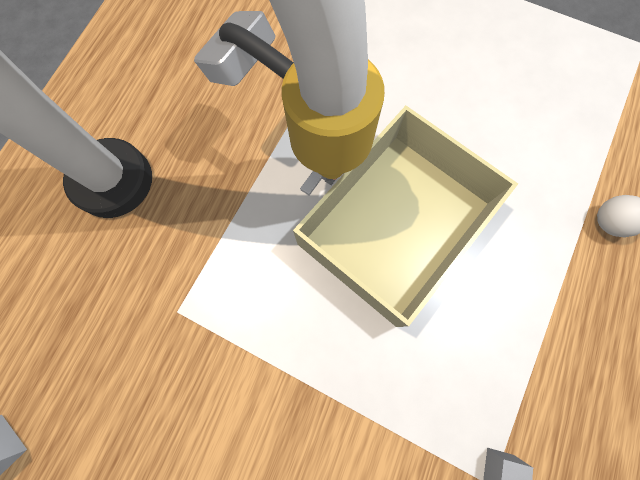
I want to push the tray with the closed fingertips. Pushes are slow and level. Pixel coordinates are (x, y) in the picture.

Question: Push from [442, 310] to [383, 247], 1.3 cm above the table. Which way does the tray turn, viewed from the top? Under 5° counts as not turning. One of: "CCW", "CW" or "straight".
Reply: CW
